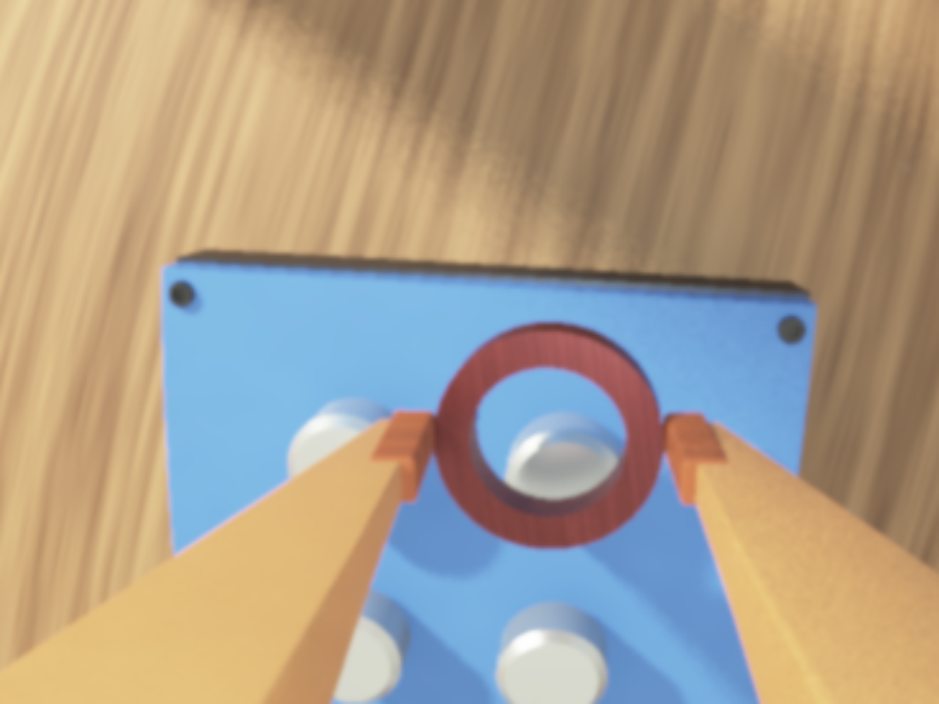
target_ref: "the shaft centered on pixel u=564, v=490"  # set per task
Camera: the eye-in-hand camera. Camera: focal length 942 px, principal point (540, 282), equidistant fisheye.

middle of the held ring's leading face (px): (551, 429)
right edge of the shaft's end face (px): (614, 493)
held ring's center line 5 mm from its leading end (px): (549, 437)
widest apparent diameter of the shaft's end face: 101 px
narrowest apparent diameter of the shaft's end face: 93 px
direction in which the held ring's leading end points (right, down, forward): [0.09, -0.15, 0.98]
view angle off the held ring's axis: 18 degrees
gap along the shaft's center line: 11.8 mm
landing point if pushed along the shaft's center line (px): (553, 411)
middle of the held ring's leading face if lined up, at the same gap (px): (563, 512)
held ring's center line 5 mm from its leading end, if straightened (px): (550, 437)

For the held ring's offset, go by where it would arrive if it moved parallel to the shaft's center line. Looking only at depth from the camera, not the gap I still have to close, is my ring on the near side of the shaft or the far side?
It's on the near side.
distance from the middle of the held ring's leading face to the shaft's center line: 16.6 mm
